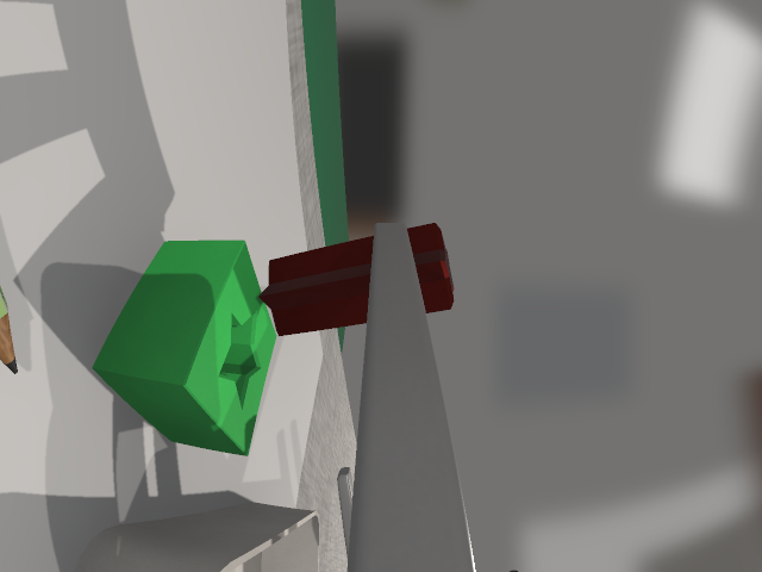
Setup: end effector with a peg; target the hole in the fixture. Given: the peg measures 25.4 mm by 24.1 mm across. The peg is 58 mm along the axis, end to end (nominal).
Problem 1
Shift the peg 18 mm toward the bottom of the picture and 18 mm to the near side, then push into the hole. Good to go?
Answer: Not yet. Swing the peg's tail end 10° toward the bottom of the picture and 14° to the far side, pivoting on its tip. Roll it 15° counterclockwise, as seen from its tail end. Then make that move, and push it straight in.
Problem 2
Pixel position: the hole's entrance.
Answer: (243,354)
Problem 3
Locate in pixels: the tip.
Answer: (277,298)
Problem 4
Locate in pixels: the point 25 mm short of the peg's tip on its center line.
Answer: (344,285)
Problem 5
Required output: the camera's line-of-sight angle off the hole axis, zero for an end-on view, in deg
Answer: 67
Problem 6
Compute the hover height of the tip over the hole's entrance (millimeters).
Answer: 4
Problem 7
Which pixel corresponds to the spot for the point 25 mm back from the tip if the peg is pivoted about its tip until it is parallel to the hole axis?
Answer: (349,301)
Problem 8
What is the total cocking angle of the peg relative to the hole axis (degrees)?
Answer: 17
